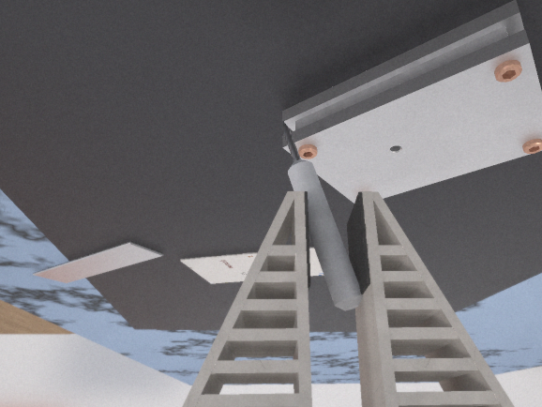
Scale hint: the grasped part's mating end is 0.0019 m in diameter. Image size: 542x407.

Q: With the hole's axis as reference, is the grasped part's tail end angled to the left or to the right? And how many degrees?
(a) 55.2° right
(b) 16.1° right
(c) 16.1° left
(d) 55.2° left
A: b
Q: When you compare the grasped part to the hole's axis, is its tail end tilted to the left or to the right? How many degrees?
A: 16.1° right
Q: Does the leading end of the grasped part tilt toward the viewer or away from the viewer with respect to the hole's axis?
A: Toward
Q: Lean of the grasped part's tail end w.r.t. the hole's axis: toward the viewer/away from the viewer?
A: Away
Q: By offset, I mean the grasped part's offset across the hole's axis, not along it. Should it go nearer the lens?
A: No
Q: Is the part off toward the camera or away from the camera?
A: toward the camera
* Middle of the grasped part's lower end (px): (282, 121)
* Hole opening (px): (395, 149)
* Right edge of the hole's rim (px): (401, 148)
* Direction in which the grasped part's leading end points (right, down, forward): [-0.30, -0.89, 0.35]
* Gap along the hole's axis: 3.1 mm
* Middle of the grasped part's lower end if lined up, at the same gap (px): (396, 158)
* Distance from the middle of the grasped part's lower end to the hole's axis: 38.9 mm
